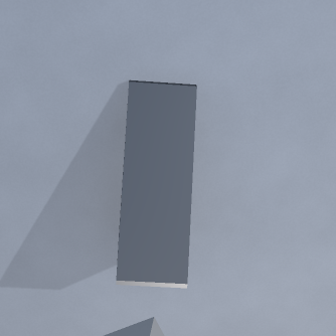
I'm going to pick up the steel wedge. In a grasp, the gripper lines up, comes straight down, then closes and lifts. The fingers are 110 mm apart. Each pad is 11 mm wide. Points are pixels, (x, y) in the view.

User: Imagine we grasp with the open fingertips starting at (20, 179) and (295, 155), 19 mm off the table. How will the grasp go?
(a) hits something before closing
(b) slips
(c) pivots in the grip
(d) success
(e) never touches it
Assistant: b
